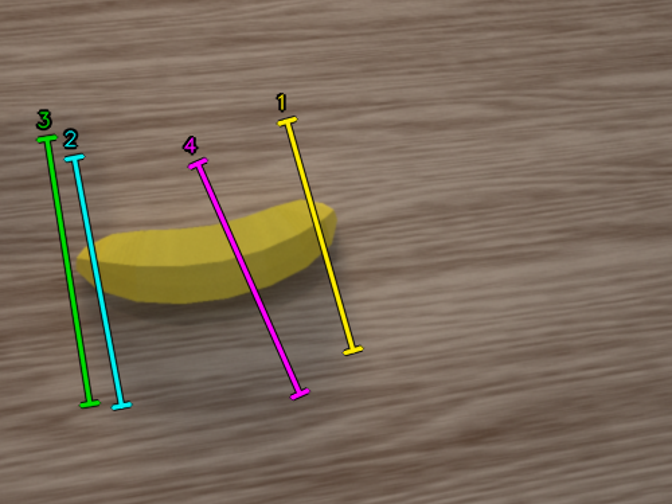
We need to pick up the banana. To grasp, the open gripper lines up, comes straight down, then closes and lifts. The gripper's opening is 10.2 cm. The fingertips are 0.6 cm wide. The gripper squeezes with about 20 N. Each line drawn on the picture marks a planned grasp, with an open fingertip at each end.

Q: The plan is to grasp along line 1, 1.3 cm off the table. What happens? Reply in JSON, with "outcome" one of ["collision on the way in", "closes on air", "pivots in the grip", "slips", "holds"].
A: {"outcome": "slips"}
